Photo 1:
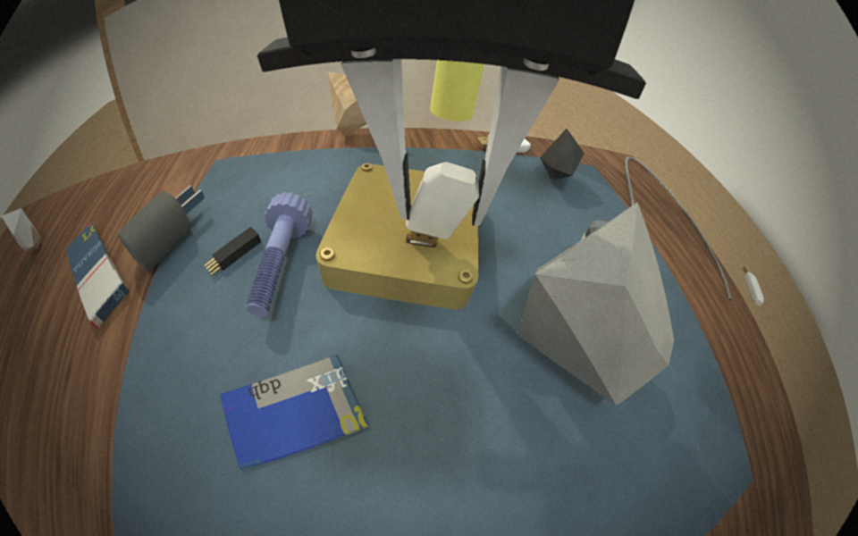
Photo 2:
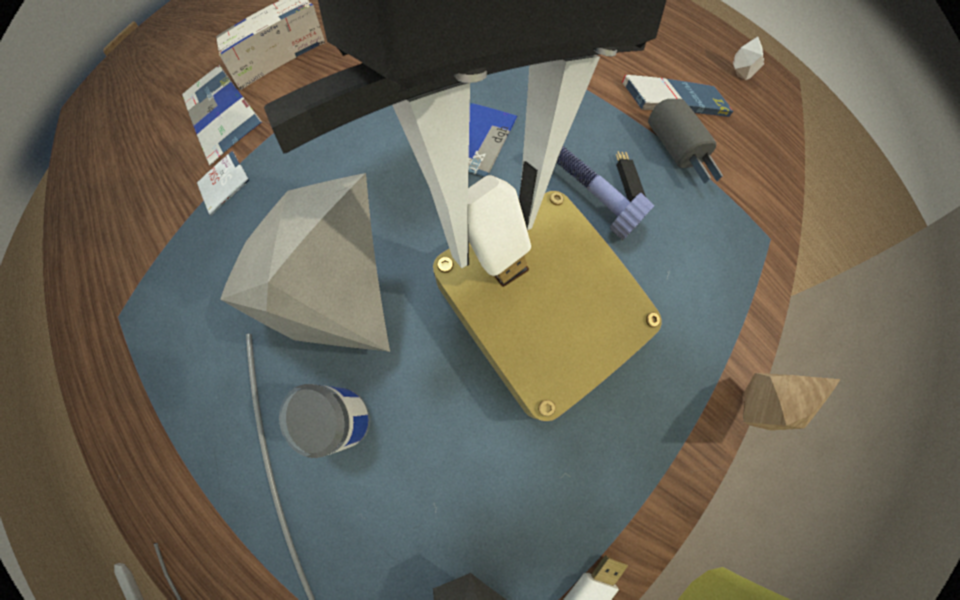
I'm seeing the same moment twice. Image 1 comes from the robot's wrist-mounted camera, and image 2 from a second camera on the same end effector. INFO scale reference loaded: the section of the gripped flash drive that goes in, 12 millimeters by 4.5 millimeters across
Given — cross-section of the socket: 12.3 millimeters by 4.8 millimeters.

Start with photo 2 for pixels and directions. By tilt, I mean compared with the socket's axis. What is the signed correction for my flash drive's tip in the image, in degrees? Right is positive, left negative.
-19.3°
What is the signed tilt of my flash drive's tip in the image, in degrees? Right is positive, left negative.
19.3°
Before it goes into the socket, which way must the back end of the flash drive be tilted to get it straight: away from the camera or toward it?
The back end must be tilted 2.0° toward the camera.
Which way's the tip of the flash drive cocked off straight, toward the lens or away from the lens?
Toward
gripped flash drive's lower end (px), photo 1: [421, 237]
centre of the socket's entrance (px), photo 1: [421, 240]
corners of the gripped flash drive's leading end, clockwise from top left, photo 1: [409, 229], [435, 236], [434, 245], [407, 238]
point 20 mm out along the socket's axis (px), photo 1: [427, 206]
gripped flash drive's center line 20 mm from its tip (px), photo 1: [434, 215]
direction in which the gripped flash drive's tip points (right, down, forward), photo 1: [-0.26, 0.34, 0.91]
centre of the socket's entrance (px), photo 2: [511, 272]
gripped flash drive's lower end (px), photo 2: [512, 271]
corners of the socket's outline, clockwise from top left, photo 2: [495, 275], [520, 260], [527, 269], [502, 285]
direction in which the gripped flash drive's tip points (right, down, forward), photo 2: [0.27, 0.41, 0.87]
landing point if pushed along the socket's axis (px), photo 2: [512, 272]
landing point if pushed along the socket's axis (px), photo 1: [421, 240]
